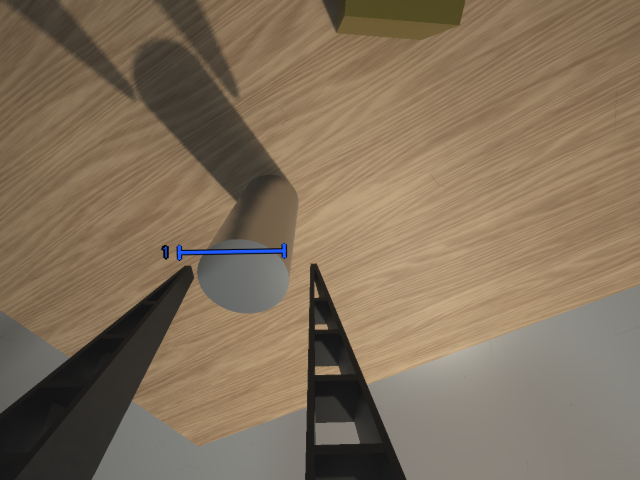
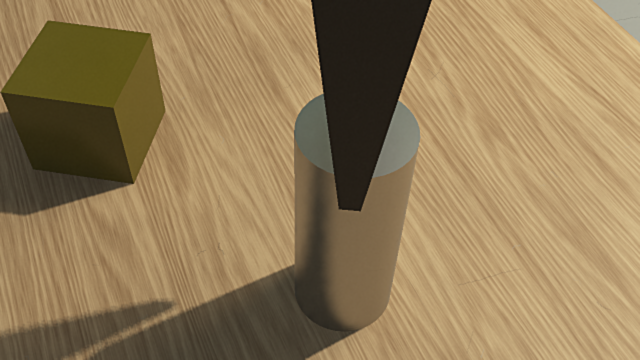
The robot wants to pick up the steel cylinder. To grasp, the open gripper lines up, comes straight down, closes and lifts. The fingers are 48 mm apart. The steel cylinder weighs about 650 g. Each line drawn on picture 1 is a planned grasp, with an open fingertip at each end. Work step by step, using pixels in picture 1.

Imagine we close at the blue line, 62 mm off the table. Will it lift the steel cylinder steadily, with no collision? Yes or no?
Open fingertips: [179, 252] and [284, 250]
Way in: a finger hits the steel cylinder at [280, 284].
Answer: No
